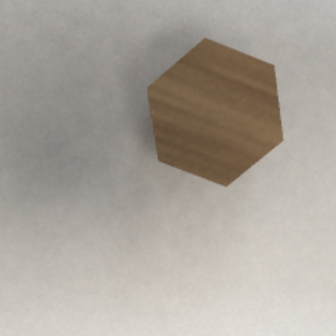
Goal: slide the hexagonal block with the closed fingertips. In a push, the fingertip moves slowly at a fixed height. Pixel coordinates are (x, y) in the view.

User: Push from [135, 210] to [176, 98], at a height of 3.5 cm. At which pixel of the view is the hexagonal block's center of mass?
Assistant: [209, 118]

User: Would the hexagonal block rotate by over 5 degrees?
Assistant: Yes
